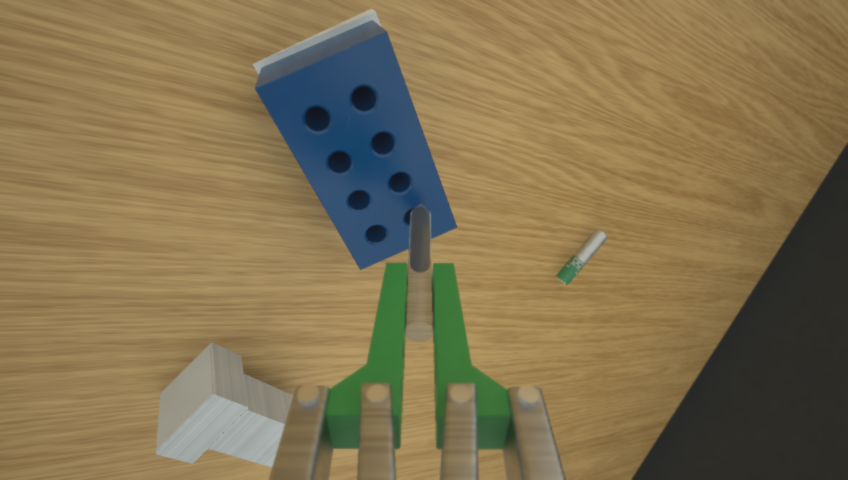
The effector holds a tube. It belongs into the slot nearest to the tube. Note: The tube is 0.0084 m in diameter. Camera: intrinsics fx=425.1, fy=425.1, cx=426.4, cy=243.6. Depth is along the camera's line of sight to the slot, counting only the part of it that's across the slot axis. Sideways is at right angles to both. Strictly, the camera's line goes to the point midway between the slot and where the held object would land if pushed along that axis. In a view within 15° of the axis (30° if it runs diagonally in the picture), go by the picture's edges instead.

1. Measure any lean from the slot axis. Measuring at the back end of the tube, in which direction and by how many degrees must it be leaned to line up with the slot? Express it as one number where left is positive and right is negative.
-13°
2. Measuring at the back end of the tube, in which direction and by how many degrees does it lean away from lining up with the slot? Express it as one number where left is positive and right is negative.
+13°
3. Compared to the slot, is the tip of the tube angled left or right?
Right.
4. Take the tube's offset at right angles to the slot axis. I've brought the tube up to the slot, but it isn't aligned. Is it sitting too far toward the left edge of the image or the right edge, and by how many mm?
The right edge, 4 mm
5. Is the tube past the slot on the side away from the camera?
No
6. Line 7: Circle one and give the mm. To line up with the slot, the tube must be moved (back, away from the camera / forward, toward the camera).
Back, away from the camera, 4 mm
